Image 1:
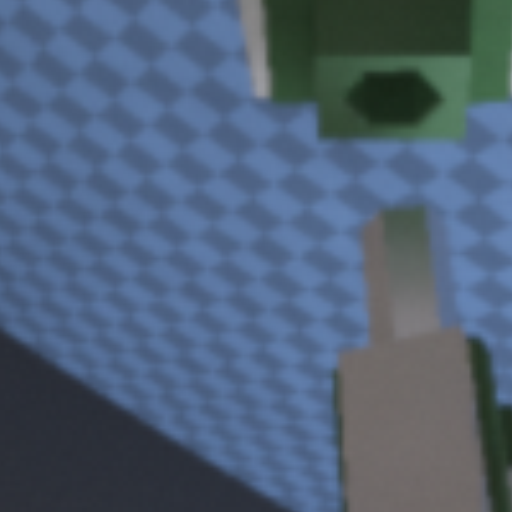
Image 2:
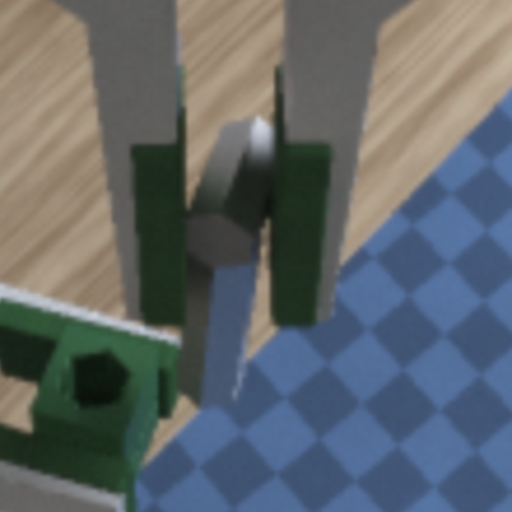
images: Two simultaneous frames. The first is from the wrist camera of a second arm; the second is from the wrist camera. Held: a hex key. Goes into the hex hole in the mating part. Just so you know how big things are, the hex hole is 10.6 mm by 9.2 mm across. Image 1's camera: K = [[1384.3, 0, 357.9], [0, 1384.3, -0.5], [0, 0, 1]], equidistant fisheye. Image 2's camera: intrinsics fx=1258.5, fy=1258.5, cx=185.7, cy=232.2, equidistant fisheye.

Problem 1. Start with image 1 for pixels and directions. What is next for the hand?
Tilt the hex key's back end 4° left, pivoting on its tip. Move the hex key 0.9 mm left and 17.1 mm towards the camera. Then slide it straight in.
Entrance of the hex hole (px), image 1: [392, 100]
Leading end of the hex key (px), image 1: [403, 222]
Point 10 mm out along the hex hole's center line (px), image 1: [393, 177]
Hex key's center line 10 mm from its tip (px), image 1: [411, 298]
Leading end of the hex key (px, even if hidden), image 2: [209, 385]
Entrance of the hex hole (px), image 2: [94, 378]
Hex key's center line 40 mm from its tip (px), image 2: [230, 188]
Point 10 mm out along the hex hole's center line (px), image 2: [91, 340]
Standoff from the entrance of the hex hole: 4.6 mm
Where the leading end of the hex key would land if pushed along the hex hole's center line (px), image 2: [208, 401]
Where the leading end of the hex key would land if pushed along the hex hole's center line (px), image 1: [402, 189]
